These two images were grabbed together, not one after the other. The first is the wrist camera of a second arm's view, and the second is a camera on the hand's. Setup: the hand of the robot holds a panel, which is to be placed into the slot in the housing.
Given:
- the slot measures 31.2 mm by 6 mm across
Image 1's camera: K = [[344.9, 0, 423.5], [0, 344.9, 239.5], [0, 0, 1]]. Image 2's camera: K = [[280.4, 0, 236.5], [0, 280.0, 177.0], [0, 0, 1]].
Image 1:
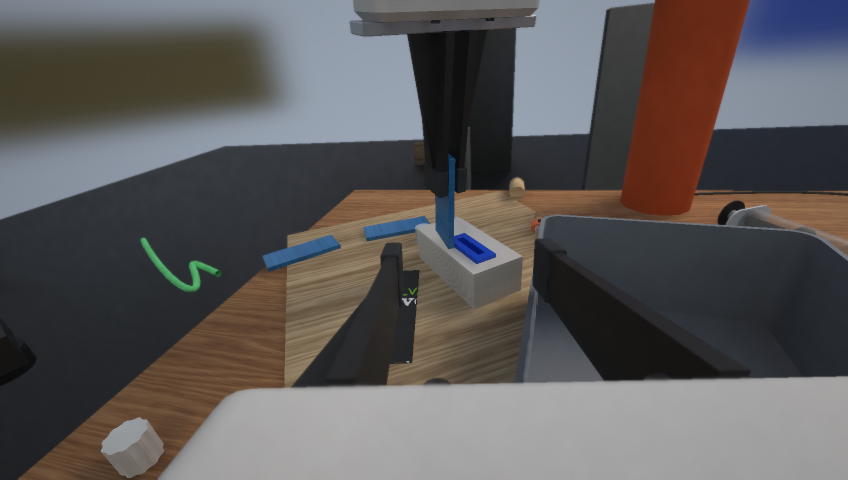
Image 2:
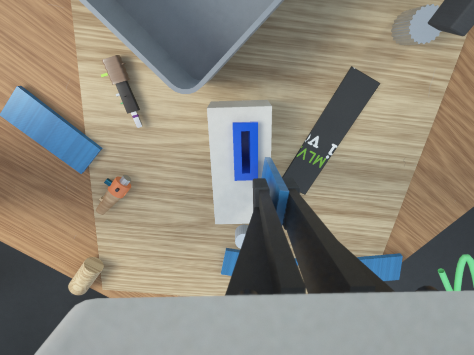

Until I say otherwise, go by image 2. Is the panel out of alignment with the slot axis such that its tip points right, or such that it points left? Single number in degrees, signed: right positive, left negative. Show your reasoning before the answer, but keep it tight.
Tip at [264, 176]
50 mm back along its center line: [273, 202]
If it were straight, that would be at [272, 211]
The difference has a component of 2.0 px right
At about 1.81 px/mm, that's 2.0 / 1.81 = 1.1 mm
Its rear end leans asin(1.1 / 50) = 1° that way, so its tip points left
Final answer: -1
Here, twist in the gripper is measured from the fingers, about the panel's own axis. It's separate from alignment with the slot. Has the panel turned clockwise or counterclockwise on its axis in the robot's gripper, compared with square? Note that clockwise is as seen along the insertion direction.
Clockwise
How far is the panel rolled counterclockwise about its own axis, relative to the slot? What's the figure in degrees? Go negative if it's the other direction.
-9
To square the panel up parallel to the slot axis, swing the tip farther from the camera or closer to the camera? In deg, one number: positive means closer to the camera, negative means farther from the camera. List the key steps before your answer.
If it were straight, the panel would be seen about 24° from end-on
It's seen about 17° from end-on
Its rear end leans 24 - 17 = 7° closer to the camera, so its tip points farther from the camera
Final answer: 7
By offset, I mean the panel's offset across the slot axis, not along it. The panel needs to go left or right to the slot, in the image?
Left
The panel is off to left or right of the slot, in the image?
Right
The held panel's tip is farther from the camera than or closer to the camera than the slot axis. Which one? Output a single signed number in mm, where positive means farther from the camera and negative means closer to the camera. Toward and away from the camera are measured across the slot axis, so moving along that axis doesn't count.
19.7
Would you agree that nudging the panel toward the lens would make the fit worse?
No
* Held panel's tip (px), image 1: [444, 239]
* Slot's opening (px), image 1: [470, 245]
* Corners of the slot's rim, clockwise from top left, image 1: [456, 238], [462, 236], [485, 252], [478, 254]
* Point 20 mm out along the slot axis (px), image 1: [469, 222]
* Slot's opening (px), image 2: [245, 153]
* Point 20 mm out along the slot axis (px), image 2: [246, 162]
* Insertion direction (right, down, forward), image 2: [0.00, -0.39, 0.92]
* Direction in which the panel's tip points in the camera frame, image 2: [0.00, -0.29, 0.96]
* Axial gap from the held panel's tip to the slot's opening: 1.8 mm
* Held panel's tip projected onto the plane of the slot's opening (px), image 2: [264, 175]
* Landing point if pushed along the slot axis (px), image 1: [444, 241]
